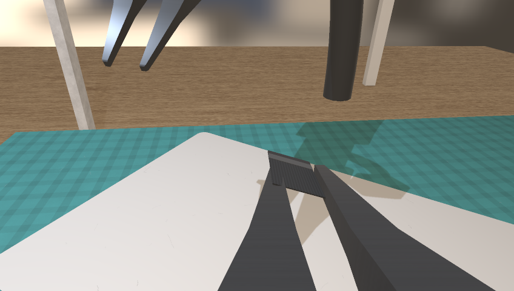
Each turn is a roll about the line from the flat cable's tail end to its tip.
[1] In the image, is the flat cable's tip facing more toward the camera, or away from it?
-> Away
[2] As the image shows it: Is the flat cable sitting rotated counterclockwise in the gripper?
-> No
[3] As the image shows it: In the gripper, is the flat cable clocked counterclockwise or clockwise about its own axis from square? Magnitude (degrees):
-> 17° clockwise
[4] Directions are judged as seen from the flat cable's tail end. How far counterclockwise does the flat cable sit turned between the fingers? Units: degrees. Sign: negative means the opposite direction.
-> -17
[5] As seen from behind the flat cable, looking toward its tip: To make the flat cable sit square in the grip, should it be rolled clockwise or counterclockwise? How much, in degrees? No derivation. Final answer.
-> 17° counterclockwise
